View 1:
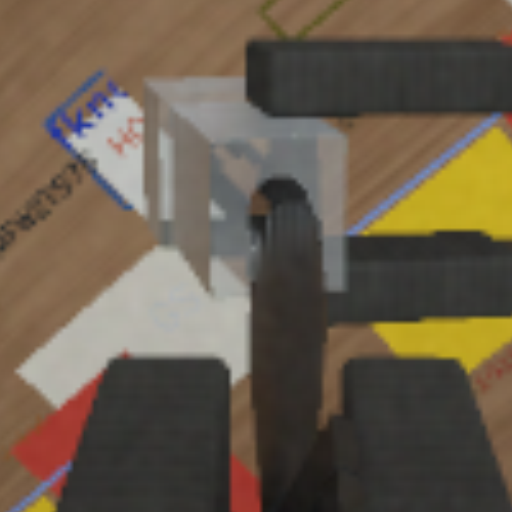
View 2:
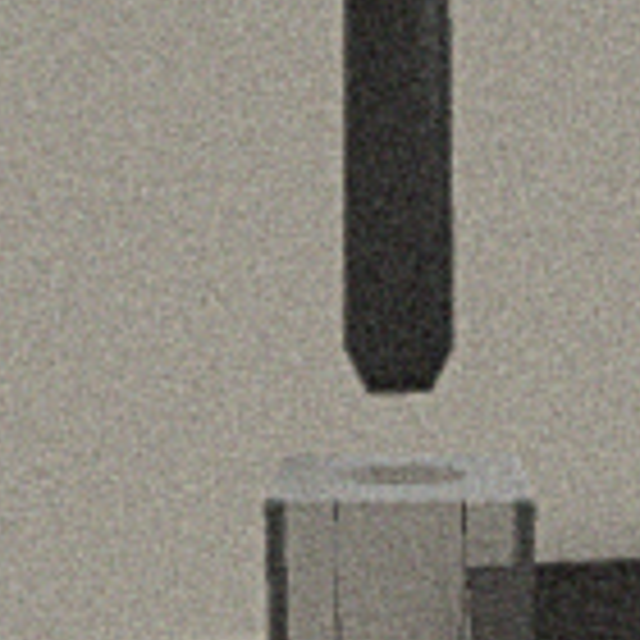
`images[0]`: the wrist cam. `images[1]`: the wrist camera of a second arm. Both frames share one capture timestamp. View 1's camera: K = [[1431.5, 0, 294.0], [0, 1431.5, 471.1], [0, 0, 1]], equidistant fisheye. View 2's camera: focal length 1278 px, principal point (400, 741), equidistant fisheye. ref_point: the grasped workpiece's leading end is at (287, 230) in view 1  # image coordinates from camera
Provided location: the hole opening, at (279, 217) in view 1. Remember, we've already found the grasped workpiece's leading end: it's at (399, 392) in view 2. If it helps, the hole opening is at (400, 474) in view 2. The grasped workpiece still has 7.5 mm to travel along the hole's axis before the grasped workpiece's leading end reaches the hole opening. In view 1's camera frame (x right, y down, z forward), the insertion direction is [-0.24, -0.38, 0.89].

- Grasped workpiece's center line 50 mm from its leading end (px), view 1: (287, 344)
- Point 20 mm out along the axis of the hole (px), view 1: (314, 251)
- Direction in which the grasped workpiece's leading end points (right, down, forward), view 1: [-0.01, -0.40, 0.92]
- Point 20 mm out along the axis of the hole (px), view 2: (400, 256)
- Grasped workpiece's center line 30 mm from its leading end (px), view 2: (397, 79)
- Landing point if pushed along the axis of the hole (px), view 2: (399, 472)
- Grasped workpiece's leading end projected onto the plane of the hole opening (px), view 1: (274, 218)
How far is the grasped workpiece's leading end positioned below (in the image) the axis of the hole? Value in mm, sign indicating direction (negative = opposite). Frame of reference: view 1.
0
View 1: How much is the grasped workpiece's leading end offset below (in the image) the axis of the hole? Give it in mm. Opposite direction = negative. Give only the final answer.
0
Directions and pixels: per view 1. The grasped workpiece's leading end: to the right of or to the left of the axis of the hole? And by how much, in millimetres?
Left, 1 mm
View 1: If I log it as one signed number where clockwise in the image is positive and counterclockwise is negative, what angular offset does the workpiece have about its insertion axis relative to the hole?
26.6°
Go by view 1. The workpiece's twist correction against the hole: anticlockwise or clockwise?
The twist correction is anticlockwise.
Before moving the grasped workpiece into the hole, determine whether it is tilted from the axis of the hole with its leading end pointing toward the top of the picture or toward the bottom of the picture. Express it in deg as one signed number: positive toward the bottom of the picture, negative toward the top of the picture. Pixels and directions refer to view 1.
-0.3
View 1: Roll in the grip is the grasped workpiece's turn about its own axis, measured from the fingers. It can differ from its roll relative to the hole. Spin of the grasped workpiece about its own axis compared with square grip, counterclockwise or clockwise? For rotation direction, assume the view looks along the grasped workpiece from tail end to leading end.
Clockwise
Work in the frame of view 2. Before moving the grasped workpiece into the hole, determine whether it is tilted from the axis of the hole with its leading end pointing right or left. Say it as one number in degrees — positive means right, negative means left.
0.3
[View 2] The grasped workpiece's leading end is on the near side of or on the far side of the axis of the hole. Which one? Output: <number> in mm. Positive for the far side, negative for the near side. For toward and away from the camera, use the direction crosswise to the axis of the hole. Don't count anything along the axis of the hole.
1
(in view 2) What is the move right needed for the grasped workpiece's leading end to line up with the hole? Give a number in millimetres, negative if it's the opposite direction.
0
